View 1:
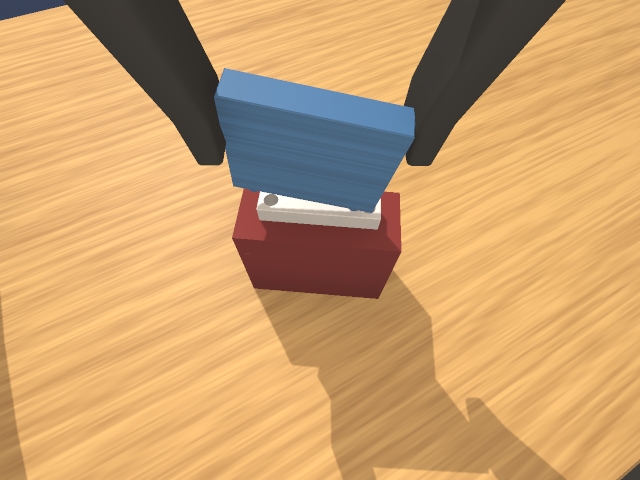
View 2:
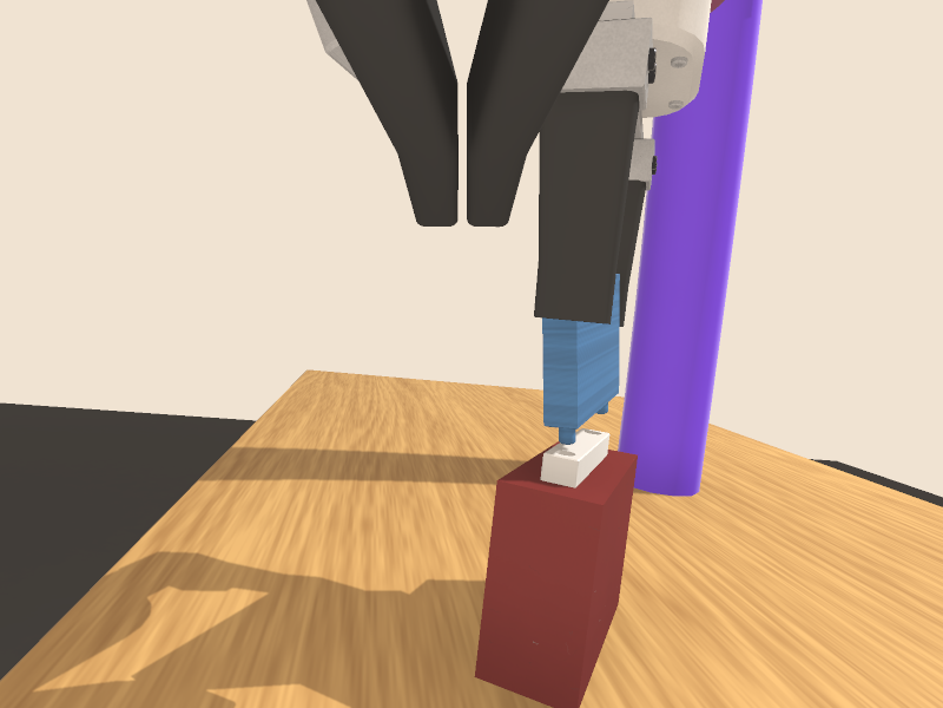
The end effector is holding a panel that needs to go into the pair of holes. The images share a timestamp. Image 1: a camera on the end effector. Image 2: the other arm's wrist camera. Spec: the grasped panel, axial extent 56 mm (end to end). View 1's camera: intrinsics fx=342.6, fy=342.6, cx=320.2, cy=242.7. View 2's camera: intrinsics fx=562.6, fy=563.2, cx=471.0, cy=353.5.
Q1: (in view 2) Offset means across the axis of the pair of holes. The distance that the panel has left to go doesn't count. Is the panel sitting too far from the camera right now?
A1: Yes
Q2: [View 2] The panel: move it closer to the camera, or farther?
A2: Closer
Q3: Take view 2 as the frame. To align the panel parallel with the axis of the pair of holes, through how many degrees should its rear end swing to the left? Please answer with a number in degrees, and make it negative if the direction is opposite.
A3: -7
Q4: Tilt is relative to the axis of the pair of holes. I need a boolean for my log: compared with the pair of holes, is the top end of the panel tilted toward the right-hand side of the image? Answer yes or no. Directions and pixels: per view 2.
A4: no
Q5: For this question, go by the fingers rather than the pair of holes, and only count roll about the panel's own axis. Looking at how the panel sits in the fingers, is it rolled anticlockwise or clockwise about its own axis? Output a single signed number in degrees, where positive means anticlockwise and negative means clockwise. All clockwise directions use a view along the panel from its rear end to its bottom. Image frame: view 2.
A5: -9
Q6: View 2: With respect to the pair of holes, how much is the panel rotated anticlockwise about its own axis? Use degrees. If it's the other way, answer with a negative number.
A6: -3
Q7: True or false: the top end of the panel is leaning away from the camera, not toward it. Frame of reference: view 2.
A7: False
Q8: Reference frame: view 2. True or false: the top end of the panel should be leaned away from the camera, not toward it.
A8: True
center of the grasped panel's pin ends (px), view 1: (304, 196)
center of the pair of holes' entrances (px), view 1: (319, 203)
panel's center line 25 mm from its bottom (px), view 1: (309, 163)
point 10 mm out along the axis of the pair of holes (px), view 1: (319, 190)
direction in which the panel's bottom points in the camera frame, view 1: [-0.12, 0.37, 0.92]
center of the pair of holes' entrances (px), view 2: (580, 441)
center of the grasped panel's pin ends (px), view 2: (585, 426)
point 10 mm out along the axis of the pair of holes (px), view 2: (583, 414)
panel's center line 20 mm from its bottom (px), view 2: (585, 373)
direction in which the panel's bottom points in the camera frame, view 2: [0.03, 0.99, 0.14]
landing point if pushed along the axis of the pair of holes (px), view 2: (584, 438)
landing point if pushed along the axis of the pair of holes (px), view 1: (304, 202)
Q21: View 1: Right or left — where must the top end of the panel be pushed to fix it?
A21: It must be pushed to the left.
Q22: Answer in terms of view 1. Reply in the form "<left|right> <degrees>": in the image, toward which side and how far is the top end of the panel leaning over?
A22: right 6
